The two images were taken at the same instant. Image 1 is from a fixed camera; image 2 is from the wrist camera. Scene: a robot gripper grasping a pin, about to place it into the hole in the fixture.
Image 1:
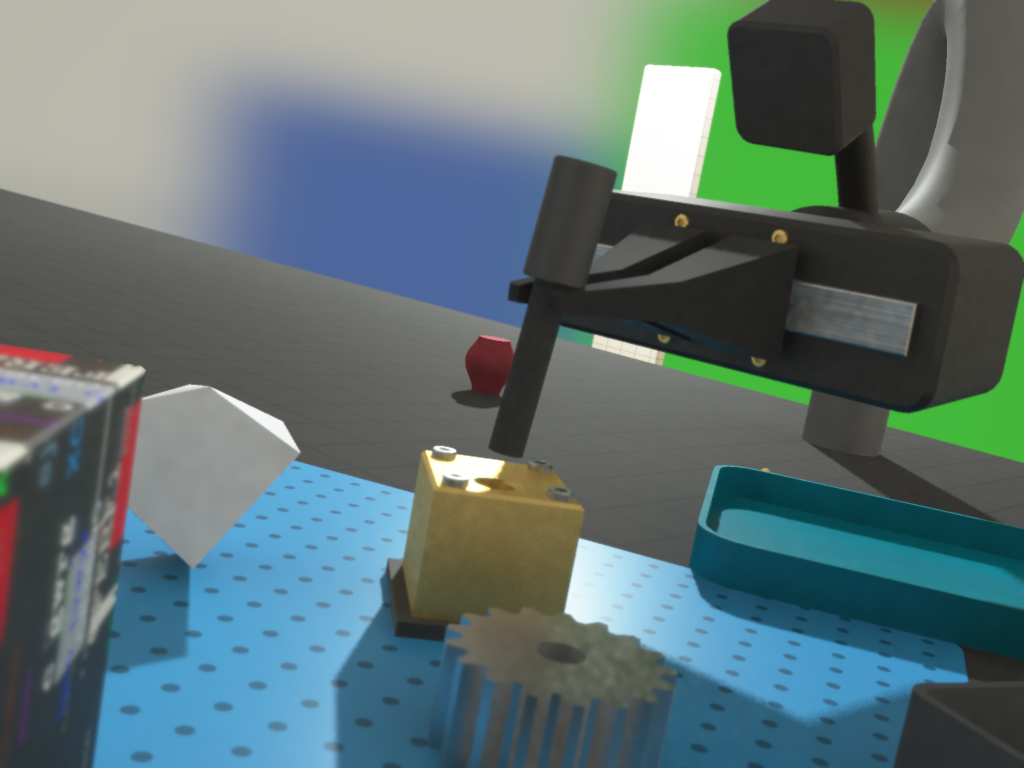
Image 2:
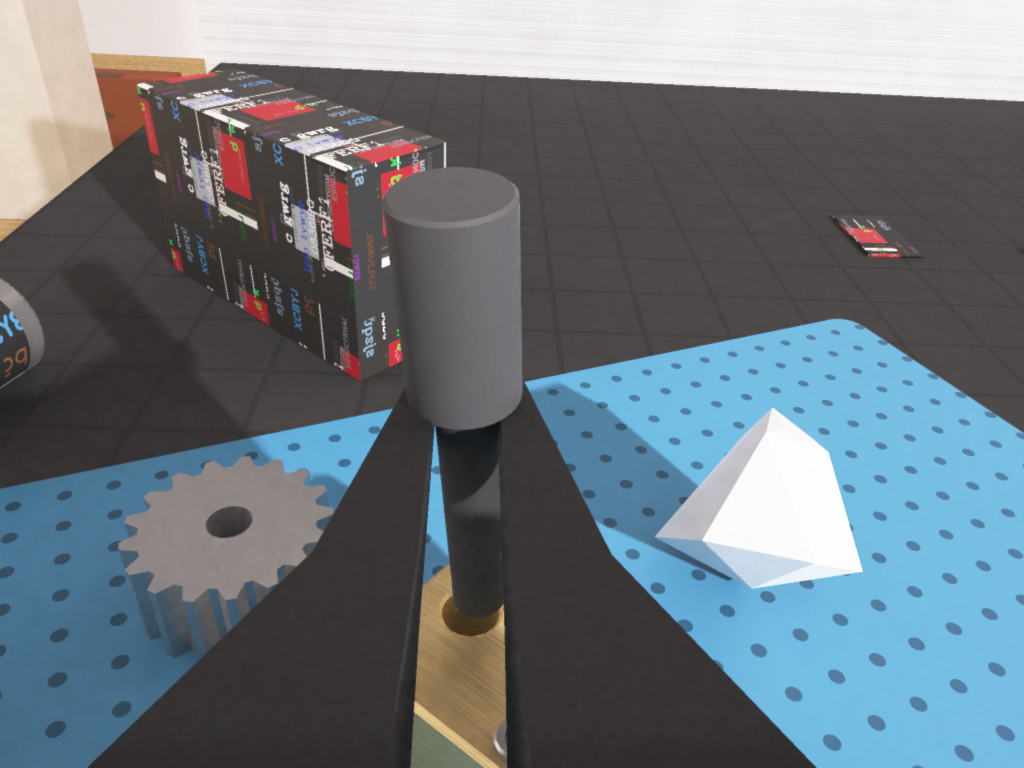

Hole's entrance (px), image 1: (495, 483)
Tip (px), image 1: (505, 451)
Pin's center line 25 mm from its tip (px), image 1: (531, 358)
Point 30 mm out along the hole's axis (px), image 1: (516, 368)
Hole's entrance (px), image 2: (470, 610)
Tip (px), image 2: (479, 595)
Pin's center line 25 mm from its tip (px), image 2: (472, 494)
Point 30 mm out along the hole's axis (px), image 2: (474, 487)
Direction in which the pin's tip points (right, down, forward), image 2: [0.02, 0.79, 0.61]
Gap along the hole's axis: 7.8 mm
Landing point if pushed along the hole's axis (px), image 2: (478, 624)
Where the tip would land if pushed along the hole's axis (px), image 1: (500, 481)
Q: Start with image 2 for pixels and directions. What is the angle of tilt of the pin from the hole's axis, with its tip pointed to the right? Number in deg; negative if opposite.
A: 4
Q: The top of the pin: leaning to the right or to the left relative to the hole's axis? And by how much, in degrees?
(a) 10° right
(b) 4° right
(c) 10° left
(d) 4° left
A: d
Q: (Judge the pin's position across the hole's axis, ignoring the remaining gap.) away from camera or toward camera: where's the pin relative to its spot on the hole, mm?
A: toward camera, 3.2 mm
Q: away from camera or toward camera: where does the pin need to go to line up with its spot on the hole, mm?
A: away from camera, 3.2 mm
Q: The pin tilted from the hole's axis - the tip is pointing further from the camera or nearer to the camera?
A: Further
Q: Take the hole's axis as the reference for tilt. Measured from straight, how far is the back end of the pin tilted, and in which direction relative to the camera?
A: 3°, toward the camera
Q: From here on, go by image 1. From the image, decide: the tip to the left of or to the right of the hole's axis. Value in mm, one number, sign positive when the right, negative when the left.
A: 1.0
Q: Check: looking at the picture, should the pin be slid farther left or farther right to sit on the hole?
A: Farther left
